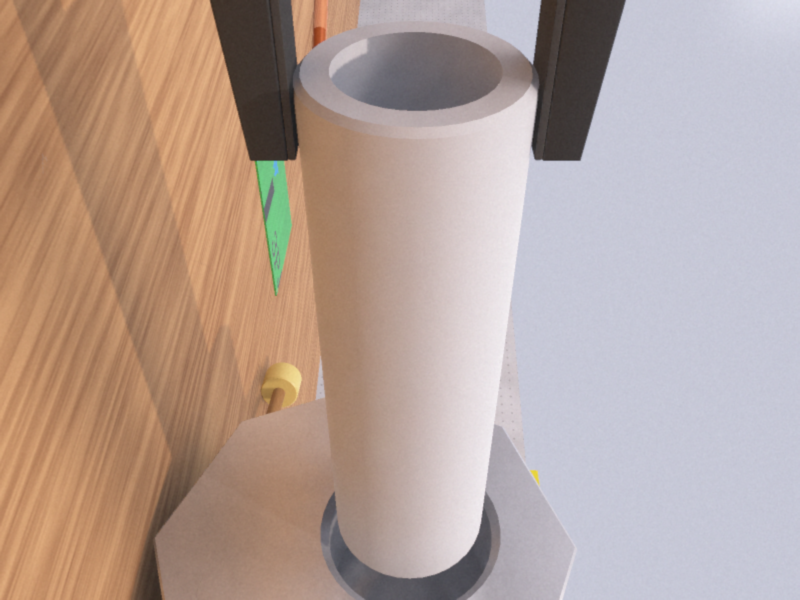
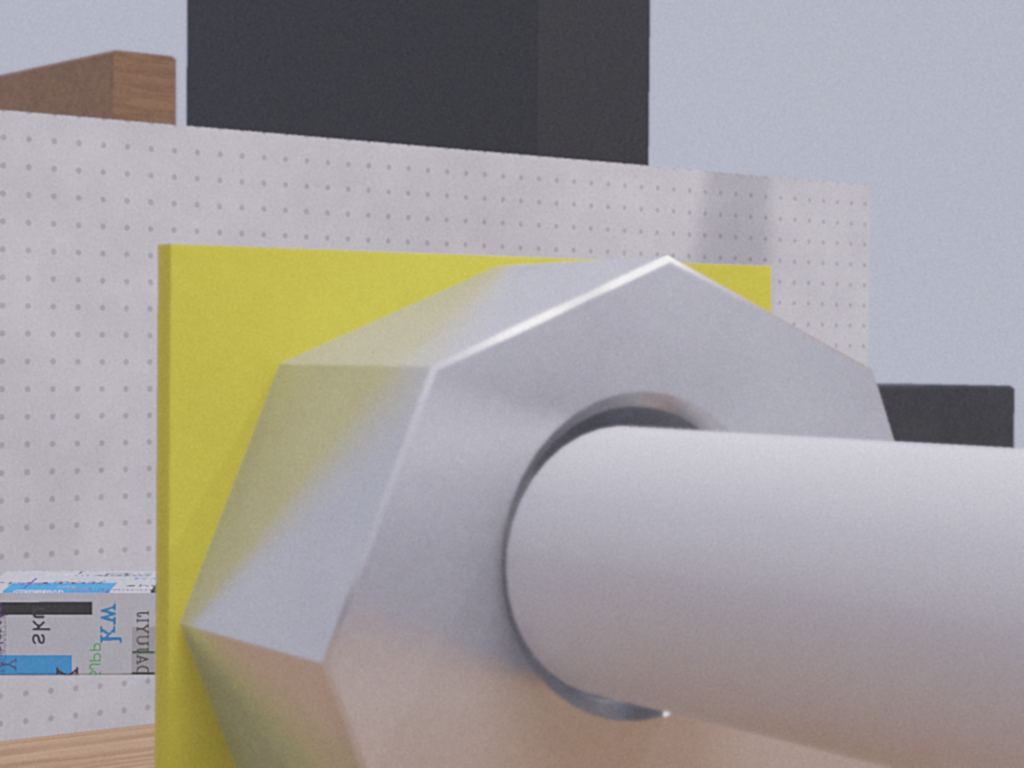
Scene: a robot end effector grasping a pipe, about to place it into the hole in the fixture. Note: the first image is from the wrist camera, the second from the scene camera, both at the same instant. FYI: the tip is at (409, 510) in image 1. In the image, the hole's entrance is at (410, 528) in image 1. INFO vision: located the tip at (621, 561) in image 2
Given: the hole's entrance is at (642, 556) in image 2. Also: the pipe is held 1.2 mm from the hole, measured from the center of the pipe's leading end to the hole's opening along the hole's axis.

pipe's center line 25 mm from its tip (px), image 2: (736, 578)
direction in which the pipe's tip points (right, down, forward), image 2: [-0.52, -0.01, 0.85]
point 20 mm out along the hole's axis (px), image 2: (733, 569)
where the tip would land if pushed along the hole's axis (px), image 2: (615, 560)
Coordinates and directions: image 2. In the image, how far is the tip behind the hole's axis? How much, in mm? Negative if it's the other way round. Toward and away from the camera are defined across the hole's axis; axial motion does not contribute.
-4.1
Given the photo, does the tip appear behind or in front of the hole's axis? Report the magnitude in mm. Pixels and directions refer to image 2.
4.1 mm in front
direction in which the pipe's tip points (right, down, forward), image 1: [0.00, 0.74, 0.68]
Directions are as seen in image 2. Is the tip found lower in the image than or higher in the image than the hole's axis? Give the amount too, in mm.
1.0 mm lower
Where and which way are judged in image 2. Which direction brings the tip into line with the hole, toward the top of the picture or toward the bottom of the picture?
up
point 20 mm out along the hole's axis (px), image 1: (411, 481)
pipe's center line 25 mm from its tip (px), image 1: (410, 450)
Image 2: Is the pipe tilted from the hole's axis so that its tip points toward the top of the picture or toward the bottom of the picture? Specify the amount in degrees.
0°
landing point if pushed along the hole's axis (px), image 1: (409, 513)
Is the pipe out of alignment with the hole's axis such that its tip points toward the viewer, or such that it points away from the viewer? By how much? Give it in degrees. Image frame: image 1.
0°
